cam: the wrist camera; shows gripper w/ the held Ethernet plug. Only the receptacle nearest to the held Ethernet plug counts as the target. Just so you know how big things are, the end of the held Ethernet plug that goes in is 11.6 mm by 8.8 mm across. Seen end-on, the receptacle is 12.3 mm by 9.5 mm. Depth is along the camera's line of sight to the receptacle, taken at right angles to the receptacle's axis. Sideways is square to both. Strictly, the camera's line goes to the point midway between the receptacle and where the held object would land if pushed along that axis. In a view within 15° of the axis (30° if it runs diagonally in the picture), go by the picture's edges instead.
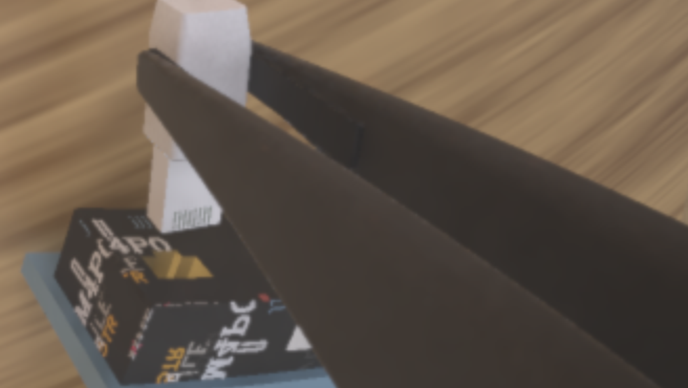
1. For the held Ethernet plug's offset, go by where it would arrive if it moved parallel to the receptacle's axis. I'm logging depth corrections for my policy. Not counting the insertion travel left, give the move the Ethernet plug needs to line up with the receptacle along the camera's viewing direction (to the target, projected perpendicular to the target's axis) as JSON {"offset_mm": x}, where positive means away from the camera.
{"offset_mm": 1.5}

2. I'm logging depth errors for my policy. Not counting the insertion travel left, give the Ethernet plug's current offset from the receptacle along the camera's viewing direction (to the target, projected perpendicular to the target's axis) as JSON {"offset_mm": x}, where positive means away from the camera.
{"offset_mm": -1.5}

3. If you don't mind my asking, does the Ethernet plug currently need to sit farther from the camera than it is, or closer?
farther

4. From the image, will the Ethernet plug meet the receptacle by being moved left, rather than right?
No

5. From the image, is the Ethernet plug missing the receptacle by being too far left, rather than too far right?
Yes

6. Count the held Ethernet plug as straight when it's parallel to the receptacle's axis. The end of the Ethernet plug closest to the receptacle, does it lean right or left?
It leans right.
